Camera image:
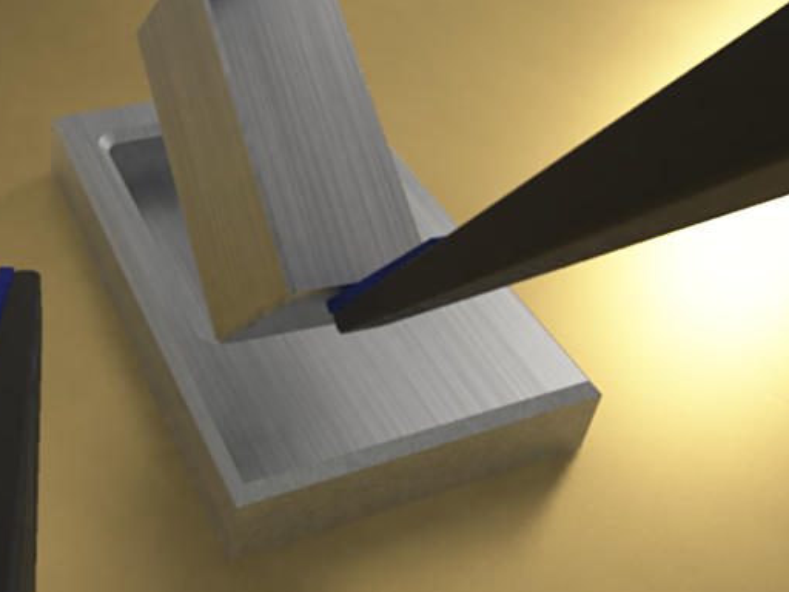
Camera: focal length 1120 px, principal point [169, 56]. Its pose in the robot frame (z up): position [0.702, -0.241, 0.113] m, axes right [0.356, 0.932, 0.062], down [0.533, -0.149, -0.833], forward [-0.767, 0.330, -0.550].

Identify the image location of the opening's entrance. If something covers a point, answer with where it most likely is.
[216, 214]
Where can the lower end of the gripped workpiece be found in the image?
[236, 171]
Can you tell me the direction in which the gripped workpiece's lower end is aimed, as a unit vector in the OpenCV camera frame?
[-0.36, 0.46, 0.81]
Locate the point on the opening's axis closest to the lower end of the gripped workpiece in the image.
[229, 104]
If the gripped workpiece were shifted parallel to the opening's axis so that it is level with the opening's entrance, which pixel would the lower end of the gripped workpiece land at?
[222, 285]
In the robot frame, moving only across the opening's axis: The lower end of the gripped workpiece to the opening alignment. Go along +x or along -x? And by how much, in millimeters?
17.6 mm -x
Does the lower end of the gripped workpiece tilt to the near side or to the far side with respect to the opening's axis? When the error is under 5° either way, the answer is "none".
Far side
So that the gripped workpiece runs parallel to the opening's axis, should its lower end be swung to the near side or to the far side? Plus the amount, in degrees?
24° to the near side
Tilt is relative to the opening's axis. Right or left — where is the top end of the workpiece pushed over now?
It is pushed over to the right.
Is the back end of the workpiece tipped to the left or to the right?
right
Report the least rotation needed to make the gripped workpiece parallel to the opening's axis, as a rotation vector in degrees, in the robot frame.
[8, -30, 0]
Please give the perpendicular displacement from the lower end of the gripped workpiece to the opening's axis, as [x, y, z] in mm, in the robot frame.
[-17.6, 6.4, 0.0]
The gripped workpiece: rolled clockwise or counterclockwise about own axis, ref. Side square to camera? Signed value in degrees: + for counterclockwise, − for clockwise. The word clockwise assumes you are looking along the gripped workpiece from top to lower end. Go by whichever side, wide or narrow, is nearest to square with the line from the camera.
-32
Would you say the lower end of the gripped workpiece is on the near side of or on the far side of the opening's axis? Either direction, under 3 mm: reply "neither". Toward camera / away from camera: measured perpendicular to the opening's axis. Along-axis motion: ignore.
Near side
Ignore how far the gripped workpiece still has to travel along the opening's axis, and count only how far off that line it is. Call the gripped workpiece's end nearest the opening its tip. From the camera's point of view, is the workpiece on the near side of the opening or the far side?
The near side.
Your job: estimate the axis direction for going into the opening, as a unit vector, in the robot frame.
[0.00, 0.00, -1.00]
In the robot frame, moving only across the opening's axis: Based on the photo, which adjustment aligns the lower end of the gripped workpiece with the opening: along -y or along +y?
+y
